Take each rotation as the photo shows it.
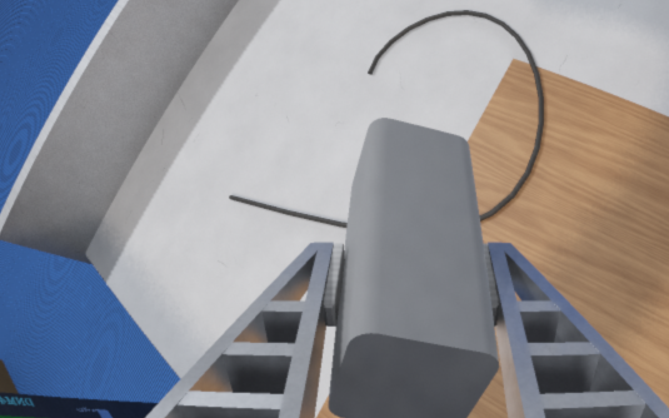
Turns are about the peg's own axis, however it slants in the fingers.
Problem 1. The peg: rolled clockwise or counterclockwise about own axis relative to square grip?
clockwise
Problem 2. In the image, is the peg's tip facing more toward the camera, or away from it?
away
